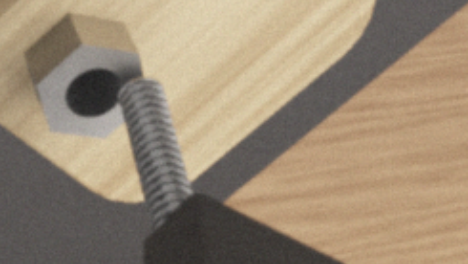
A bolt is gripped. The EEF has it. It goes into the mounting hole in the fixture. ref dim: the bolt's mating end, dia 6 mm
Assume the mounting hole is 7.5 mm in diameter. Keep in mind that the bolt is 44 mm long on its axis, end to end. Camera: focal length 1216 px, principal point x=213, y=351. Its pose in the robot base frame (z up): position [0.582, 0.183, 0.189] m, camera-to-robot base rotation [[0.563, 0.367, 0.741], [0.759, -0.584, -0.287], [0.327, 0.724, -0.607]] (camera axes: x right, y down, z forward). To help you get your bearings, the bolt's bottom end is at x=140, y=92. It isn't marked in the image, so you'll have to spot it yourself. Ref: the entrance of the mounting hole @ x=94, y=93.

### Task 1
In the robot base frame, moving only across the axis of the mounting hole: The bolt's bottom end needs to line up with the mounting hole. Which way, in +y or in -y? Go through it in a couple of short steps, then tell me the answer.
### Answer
Move right ≈ -5.3 mm, along [0.34, 0.94, 0.00]
Move away from the camera ≈ -1.2 mm, along [0.94, -0.34, 0.00]
y: -5.3 × 0.94 + -1.2 × -0.34 = -4.6 mm
Answer: -y

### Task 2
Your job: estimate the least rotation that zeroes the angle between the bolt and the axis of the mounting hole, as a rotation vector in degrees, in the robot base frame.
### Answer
[-11, -5, 0]

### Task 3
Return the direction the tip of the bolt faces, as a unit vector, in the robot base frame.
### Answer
[-0.08, 0.18, -0.98]

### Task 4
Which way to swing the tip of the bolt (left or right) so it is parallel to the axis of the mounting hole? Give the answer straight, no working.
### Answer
Left

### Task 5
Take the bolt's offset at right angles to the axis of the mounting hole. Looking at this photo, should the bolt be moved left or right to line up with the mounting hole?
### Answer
It should be moved left.

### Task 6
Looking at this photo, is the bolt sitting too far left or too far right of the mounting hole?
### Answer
It's sitting too far right.

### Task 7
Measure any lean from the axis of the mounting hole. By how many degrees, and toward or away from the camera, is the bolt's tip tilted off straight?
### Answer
8 degrees, toward the camera.

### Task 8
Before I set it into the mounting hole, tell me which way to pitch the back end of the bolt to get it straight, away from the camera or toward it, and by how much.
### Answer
Toward the camera by 8°

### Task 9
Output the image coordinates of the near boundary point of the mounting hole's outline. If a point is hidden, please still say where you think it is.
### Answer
x=83, y=71

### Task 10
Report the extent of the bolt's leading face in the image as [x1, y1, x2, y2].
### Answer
[118, 75, 163, 108]

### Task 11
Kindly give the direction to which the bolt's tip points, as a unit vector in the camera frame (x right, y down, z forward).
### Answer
[-0.23, -0.85, 0.48]

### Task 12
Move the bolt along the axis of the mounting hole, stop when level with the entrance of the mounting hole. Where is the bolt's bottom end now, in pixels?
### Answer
x=135, y=82
